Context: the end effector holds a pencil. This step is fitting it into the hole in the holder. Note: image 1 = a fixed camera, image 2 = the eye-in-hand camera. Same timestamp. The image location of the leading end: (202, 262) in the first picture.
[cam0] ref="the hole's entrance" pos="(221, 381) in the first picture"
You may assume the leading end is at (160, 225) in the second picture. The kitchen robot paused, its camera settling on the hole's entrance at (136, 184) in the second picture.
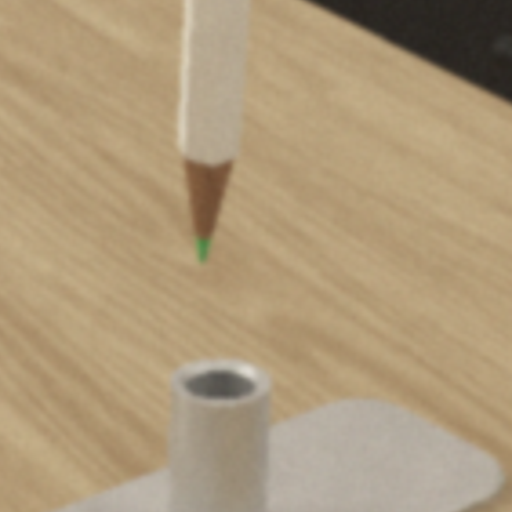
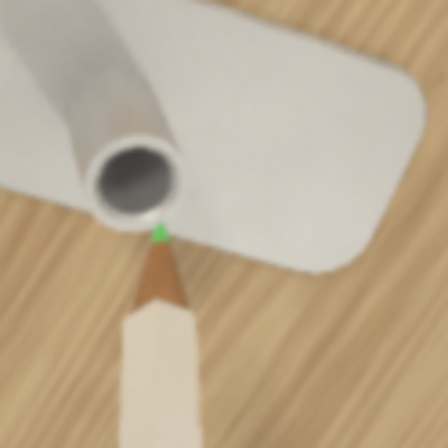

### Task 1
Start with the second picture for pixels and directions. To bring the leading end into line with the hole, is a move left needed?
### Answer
yes
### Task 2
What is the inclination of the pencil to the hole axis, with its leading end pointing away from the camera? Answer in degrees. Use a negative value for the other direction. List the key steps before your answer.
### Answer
Leading end at (160, 225)
30 mm back along its center line: (161, 364)
If it were straight, that would be at (201, 338)
The difference has a component of 14.7 px away from the camera
At about 6.57 px/mm, that's 14.7 / 6.57 = 2.2 mm
Its rear end leans asin(2.2 / 30) = 4° that way, so its leading end points towards the camera
Answer: -4
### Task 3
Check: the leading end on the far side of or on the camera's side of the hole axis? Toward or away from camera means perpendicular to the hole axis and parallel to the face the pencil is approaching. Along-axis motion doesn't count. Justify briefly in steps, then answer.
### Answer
The second picture: leading end at (160, 225), hole at (136, 184)
The first picture: leading end at (202, 262), hole at (221, 381)
Let g be the gap along the axis, d the offset away from the second picture's camera, and s the offset to the right in the second picture
s ≈ 1.4 mm
In the second picture it looks 6.9 mm out along the axis: 0.47 g + 0.88 d - 0.01 s = 6.9
In the first picture it looks 20.7 mm out along the axis: 0.89 g - 0.09 d + 0.46 s = 20.7
Solving: g = 22.1 mm, d = -4.0 mm
Answer: camera's side
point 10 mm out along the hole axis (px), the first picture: (222, 330)
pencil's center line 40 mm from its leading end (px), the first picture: (214, 62)
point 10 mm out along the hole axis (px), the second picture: (146, 212)
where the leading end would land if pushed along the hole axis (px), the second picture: (137, 161)
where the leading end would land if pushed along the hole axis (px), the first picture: (200, 375)
